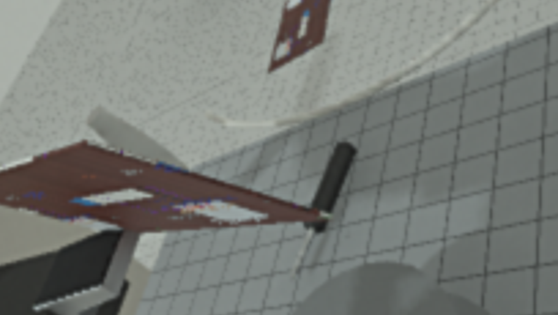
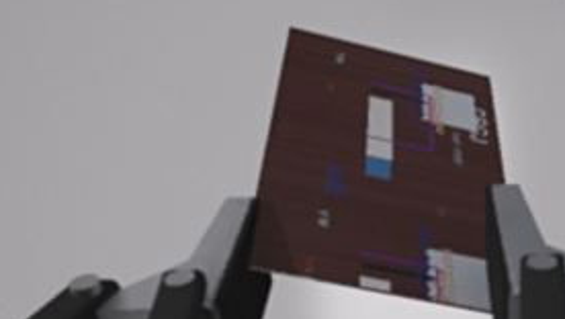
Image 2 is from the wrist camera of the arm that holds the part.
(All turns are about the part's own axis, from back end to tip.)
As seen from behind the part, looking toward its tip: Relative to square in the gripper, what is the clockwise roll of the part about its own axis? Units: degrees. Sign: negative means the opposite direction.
19.3
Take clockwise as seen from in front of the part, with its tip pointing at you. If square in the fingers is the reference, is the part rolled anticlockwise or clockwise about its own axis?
Anticlockwise
